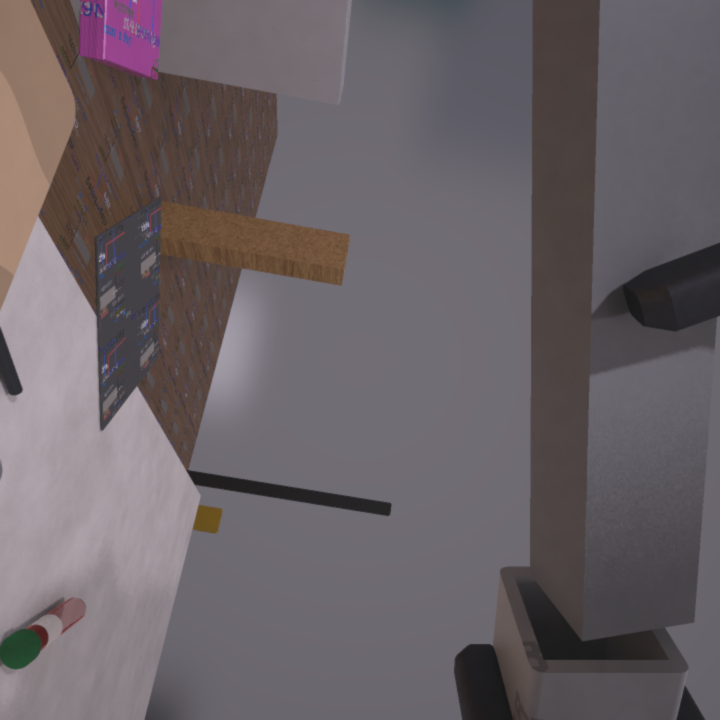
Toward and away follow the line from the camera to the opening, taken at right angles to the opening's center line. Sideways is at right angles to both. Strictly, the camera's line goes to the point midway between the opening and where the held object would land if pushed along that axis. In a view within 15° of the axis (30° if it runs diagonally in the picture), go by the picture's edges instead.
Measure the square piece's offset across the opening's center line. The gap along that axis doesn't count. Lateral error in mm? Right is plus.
2.0 mm

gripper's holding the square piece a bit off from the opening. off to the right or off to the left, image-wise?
to the right

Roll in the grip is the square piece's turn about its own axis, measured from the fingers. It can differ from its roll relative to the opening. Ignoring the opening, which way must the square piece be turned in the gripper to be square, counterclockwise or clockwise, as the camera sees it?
It must be turned clockwise in the gripper.

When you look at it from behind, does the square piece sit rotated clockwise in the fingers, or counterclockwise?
counterclockwise

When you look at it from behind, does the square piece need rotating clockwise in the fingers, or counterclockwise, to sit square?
clockwise

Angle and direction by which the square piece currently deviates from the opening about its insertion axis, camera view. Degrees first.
9° counterclockwise

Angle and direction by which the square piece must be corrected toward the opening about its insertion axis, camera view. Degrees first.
9° clockwise

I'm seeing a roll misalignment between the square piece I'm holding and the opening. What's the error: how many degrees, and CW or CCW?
9° CCW

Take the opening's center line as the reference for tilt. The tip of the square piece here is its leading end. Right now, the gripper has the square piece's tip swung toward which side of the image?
Right

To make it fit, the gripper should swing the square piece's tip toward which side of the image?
Left

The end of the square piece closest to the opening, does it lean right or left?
It leans right.

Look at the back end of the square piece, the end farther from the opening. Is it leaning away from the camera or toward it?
Away

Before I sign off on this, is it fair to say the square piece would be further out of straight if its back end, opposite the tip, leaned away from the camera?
Yes
